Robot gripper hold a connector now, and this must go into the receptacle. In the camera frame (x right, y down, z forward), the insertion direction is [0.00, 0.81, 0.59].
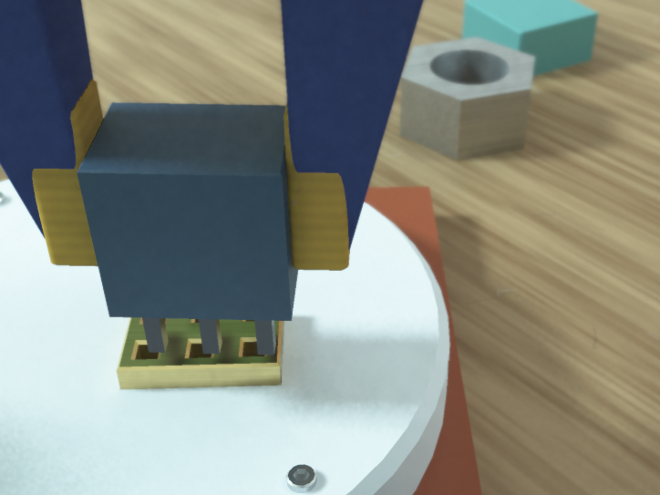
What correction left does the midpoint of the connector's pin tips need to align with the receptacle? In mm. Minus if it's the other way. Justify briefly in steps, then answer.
Tip at [217, 329], receptacle at [203, 330]
Gap along the axis ≈ 2.8 mm
Pushed straight in, it lands at [218, 343]
Its miss has a component of 13.6 px right
Scale that way ≈ 6.62 px/mm
Offset = 13.6 / 6.62 = 2.1 mm
Final answer: 2.1
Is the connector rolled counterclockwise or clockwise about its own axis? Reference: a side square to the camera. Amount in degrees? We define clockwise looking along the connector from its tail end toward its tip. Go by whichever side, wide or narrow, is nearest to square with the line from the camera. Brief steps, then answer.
Across its tip, its midline runs from [156, 327] to [278, 330]
Square to the camera, that would run from [154, 338] to [277, 320]
So it's rolled about 14° clockwise
Final answer: clockwise, 14°
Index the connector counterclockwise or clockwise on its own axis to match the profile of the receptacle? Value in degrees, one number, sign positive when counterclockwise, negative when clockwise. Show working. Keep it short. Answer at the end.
Across its tip, its midline runs from [156, 327] to [278, 330]
Matched to the receptacle, that would run from [155, 330] to [278, 327]
So it's rolled about 4° clockwise
Final answer: 4
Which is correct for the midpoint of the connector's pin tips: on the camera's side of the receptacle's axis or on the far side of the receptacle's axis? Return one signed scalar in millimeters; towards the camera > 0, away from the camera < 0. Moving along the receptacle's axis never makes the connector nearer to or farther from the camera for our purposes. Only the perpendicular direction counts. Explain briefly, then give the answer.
Tip at [217, 329], receptacle at [203, 330]
Gap along the axis ≈ 2.8 mm
Pushed straight in, it lands at [218, 343]
Its miss has a component of 14.7 px towards the camera
Scale that way ≈ 4.33 px/mm
Offset = 14.7 / 4.33 = 3.4 mm
Final answer: 3.4
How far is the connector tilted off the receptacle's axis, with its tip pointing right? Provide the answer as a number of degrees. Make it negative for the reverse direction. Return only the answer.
0
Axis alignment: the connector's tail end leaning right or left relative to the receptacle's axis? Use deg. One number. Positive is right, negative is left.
0
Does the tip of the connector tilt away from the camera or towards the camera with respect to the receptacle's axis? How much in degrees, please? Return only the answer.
away, 2°
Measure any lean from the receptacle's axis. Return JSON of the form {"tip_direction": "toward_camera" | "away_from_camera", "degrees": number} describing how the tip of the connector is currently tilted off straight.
{"tip_direction": "away_from_camera", "degrees": 2}
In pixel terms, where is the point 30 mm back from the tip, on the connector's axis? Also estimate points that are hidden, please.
[194, 161]
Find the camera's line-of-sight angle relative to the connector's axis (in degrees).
47°
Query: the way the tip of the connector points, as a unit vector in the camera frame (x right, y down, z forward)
[0.00, 0.79, 0.61]
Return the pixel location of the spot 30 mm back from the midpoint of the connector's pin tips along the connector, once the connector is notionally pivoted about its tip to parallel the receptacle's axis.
[195, 158]
